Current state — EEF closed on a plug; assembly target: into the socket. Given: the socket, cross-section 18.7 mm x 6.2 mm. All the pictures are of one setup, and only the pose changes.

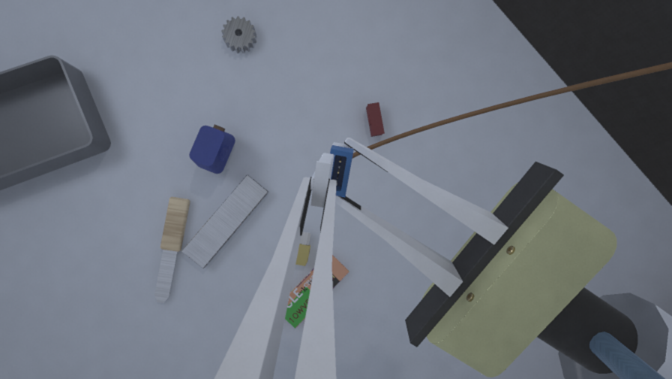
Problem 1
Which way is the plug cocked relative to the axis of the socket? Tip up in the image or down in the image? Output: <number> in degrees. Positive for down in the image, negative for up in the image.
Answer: 0
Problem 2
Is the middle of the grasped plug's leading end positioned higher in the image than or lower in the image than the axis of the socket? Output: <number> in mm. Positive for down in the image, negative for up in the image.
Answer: -2.4
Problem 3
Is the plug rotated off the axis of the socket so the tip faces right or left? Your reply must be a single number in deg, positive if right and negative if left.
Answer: 0
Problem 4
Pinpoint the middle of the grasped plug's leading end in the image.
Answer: (326, 171)
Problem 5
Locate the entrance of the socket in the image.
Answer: (338, 173)

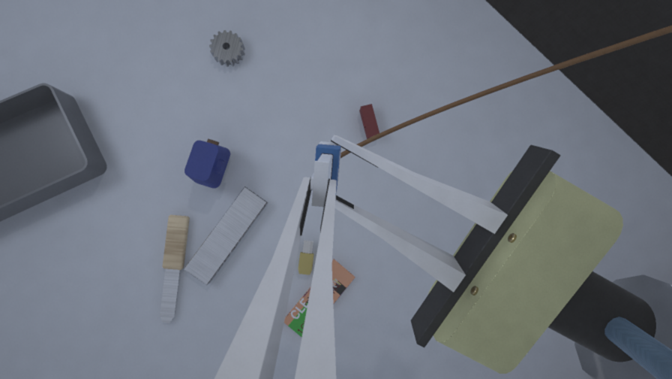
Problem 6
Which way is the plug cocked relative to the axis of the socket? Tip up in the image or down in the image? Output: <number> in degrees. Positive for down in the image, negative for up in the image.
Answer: 0
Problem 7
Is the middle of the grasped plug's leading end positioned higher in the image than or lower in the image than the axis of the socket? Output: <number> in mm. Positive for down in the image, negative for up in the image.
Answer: 0.0
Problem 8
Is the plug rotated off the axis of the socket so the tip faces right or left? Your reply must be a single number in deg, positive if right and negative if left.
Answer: 0
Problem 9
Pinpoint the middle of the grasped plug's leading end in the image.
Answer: (325, 172)
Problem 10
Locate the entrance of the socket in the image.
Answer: (325, 171)

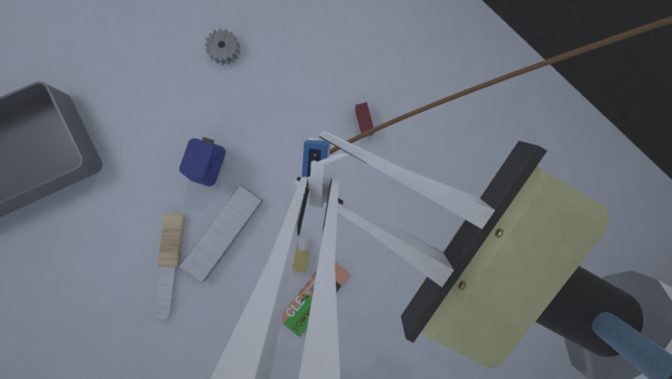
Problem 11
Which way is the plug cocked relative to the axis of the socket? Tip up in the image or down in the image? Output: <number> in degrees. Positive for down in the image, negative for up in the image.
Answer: -2
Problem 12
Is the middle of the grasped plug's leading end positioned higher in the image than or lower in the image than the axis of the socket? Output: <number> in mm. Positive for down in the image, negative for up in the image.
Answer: +1.5
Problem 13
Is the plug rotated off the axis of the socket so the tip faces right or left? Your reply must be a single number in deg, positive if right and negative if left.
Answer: +22
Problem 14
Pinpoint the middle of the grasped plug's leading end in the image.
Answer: (343, 171)
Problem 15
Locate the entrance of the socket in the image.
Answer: (313, 167)

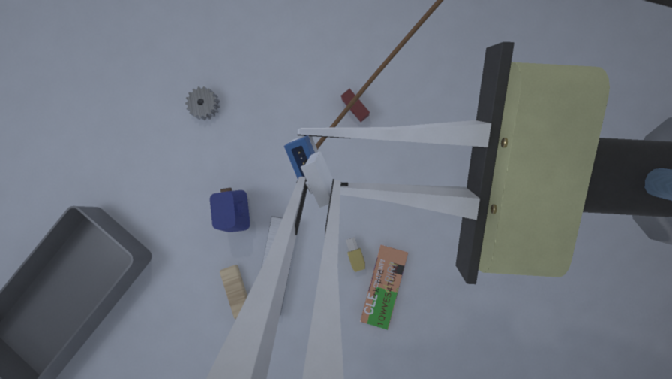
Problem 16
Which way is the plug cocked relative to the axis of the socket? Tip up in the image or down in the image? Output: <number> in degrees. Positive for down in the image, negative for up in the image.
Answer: -2
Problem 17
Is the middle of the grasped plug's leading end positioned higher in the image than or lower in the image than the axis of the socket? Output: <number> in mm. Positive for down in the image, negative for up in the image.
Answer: +1.6
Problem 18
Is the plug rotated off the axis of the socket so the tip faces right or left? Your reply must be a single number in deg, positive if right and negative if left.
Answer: 0
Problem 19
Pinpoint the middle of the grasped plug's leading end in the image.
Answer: (322, 169)
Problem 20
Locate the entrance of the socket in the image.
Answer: (303, 164)

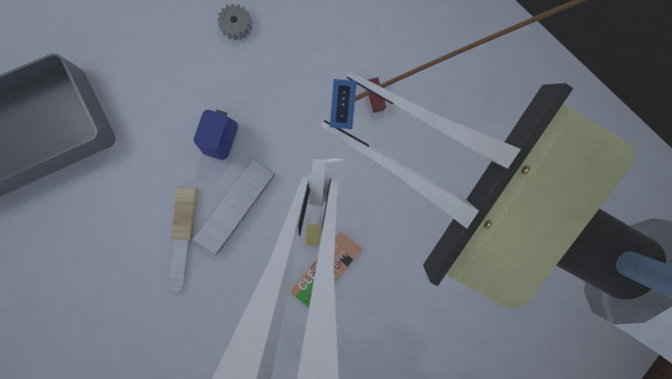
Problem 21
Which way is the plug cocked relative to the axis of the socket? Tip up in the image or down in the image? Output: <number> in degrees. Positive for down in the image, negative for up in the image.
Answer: +6
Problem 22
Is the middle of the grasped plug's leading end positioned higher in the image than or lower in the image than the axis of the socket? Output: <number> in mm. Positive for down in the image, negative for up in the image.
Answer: +34.9
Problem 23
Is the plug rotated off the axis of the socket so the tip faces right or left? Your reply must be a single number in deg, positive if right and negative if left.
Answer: +16
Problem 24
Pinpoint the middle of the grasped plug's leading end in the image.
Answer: (338, 176)
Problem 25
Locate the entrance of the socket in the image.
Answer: (342, 104)

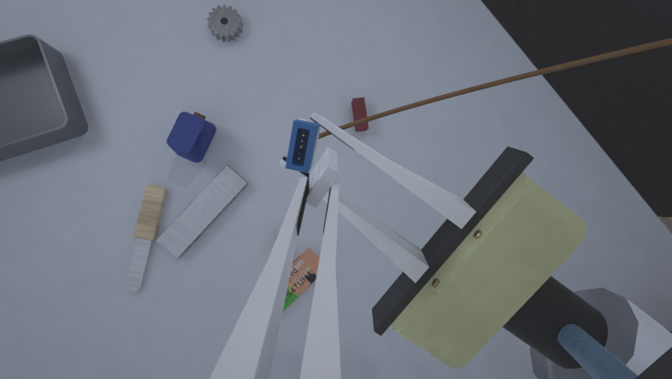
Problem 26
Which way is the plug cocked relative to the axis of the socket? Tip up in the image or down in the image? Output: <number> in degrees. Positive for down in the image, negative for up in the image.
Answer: -12
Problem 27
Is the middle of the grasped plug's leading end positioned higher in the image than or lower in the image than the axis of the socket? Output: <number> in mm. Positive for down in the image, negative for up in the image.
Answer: +7.9
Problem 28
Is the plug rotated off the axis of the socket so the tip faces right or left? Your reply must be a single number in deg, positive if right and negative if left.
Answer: -4
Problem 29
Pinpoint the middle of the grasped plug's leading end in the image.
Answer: (323, 163)
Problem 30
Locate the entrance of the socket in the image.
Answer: (300, 147)

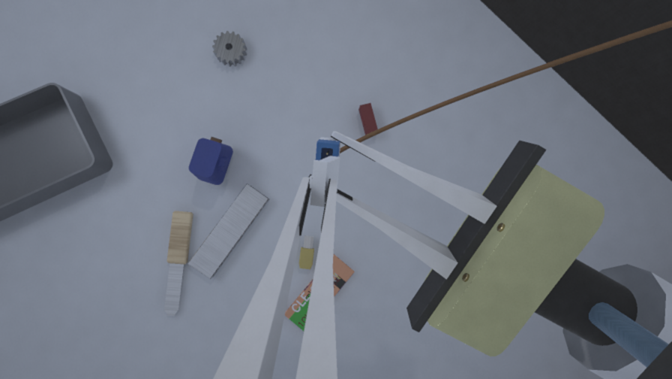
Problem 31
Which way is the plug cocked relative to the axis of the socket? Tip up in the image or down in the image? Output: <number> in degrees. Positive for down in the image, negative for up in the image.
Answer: +3
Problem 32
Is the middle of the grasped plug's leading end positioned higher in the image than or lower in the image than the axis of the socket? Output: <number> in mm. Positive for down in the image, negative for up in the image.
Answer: +2.1
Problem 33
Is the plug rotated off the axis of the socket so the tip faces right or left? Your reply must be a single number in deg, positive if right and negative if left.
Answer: +9
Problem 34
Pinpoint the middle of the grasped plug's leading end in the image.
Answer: (333, 174)
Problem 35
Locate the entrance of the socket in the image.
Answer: (326, 165)
